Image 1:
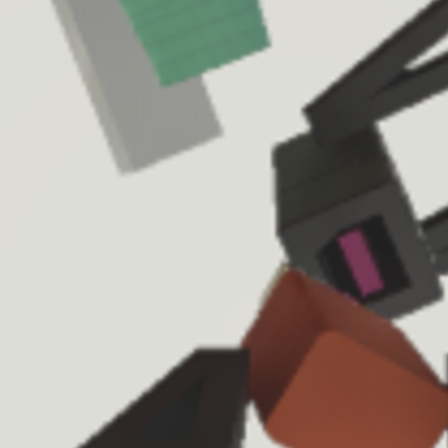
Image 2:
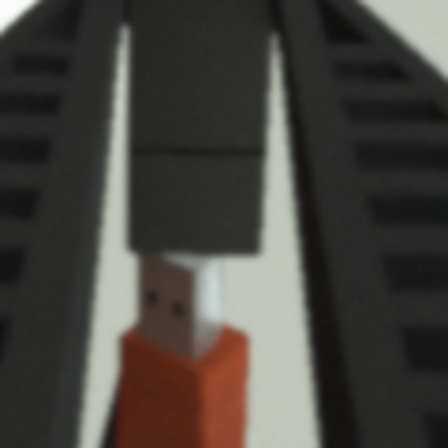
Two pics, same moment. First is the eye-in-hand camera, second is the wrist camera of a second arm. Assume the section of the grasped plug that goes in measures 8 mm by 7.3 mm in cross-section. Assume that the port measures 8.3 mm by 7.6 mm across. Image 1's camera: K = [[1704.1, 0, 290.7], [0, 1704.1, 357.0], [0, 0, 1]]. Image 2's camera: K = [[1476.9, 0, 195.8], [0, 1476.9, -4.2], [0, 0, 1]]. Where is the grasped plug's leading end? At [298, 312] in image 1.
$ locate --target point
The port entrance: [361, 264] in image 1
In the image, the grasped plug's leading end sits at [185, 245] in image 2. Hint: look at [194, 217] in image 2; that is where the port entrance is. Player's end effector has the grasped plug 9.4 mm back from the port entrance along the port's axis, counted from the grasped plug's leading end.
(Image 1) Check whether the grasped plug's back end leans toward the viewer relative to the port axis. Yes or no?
Yes
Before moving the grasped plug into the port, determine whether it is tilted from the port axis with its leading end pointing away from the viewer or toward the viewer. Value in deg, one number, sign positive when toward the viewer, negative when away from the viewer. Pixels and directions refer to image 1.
-2
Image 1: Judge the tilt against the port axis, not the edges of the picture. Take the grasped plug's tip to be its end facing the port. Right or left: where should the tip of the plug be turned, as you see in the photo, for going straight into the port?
right
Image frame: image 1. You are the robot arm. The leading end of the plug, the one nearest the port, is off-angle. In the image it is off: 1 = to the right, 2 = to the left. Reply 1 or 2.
2
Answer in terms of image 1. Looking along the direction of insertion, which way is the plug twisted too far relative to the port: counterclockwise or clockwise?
counterclockwise
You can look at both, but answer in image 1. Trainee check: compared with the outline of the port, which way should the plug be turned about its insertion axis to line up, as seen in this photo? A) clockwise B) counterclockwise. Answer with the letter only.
A
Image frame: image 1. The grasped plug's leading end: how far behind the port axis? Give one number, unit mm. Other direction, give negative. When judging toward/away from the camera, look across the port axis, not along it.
0.9
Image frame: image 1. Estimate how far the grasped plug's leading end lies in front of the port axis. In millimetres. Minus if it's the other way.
-0.9
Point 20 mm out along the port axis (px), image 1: [375, 327]
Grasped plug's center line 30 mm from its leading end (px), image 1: [356, 408]
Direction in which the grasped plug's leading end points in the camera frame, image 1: [-0.14, -0.27, 0.95]
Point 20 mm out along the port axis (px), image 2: [191, 359]
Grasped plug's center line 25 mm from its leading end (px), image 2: [182, 426]
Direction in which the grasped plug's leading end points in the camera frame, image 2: [0.02, -0.92, -0.40]
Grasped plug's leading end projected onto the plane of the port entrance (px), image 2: [186, 177]
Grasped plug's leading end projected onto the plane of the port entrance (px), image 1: [296, 283]
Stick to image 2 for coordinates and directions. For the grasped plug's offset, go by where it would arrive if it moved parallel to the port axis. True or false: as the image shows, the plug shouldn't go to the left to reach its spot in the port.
True
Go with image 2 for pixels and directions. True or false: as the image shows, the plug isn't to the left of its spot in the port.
False
